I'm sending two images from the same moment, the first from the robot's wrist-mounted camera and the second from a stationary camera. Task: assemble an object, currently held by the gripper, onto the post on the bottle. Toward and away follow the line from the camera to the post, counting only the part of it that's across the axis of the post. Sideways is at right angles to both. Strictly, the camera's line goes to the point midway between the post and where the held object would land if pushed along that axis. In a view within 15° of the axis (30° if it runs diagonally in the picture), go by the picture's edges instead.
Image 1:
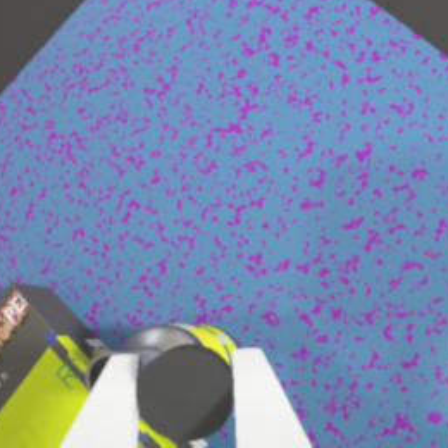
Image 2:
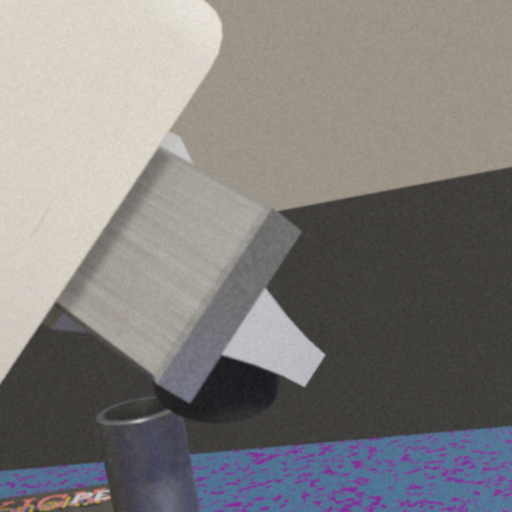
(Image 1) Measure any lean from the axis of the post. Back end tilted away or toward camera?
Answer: toward
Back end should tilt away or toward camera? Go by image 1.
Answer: away
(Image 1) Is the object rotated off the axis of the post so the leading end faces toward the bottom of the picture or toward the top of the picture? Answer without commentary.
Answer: up
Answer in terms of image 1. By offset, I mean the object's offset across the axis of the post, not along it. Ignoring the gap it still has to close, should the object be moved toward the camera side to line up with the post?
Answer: No
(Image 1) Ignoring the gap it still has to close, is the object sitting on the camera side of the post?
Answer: Yes
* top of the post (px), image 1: [108, 378]
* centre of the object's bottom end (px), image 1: [190, 385]
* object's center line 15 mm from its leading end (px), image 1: [185, 395]
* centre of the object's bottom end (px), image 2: [215, 387]
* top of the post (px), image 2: [137, 409]
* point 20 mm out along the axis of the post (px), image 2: [114, 284]
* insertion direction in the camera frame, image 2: [0.18, 0.98, 0.07]
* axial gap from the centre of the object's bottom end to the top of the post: 6 mm
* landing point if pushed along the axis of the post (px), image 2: [223, 429]
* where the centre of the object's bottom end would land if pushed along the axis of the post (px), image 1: [203, 383]
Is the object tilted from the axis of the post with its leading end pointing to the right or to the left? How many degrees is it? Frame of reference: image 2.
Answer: left, 8.6°
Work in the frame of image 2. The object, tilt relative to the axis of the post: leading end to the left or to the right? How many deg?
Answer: left, 8.6°
